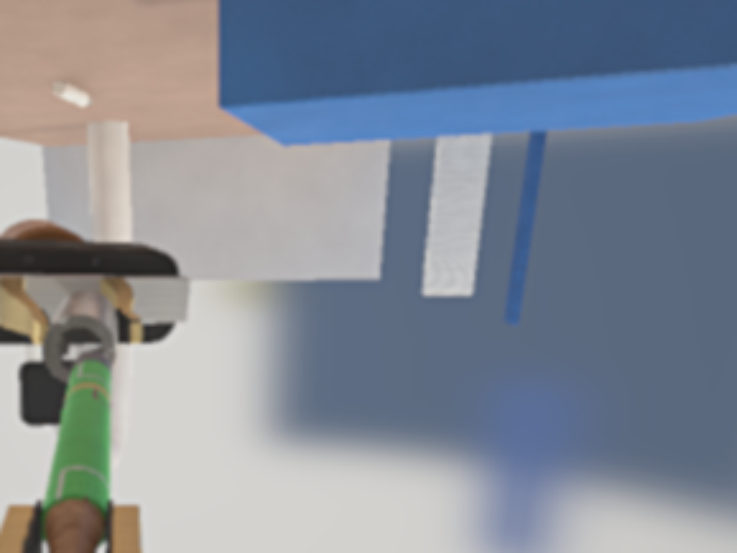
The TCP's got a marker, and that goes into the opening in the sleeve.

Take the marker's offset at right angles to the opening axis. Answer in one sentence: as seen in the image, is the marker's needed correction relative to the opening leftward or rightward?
Its needed correction is leftward.
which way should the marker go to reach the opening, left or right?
left
